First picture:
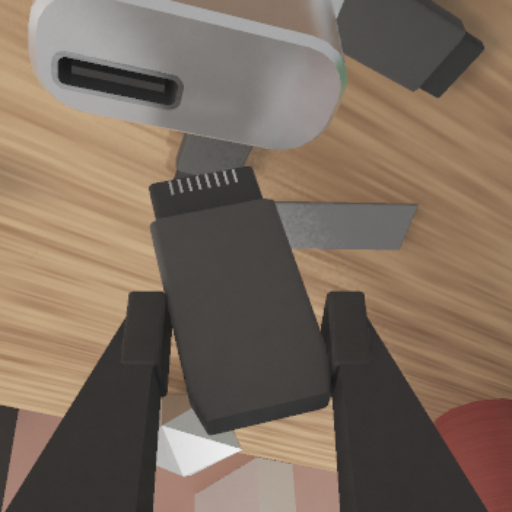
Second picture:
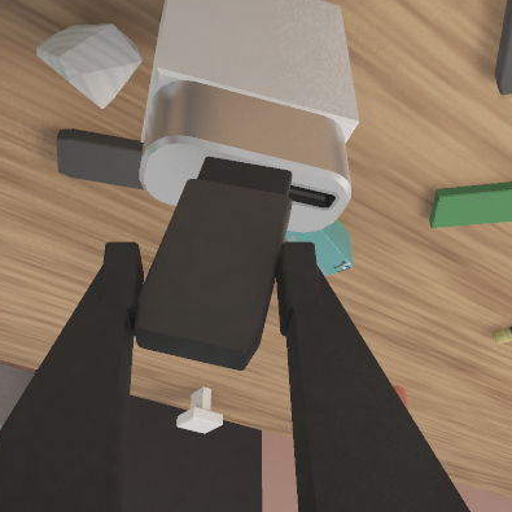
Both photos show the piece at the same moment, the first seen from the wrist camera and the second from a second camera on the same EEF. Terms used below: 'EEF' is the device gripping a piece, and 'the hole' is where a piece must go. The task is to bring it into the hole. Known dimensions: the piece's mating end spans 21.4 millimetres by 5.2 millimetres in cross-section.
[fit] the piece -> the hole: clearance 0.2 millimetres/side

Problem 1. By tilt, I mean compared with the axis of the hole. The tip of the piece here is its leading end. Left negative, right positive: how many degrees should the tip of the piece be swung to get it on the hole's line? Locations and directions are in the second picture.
-11°
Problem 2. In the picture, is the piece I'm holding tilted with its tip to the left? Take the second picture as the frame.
No
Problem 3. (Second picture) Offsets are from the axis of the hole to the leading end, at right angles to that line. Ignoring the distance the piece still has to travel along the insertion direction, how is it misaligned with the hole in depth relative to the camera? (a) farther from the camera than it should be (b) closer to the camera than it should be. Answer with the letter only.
b
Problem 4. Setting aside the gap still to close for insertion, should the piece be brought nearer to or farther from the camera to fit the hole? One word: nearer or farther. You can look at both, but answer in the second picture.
farther
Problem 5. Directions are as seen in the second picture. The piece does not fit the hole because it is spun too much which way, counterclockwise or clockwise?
counterclockwise
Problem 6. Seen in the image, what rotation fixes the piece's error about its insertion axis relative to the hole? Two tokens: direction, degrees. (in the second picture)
clockwise 15
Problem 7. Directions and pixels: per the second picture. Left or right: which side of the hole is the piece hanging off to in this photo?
left
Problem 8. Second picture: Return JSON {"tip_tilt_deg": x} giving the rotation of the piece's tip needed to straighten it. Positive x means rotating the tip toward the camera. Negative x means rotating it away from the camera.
{"tip_tilt_deg": 6}
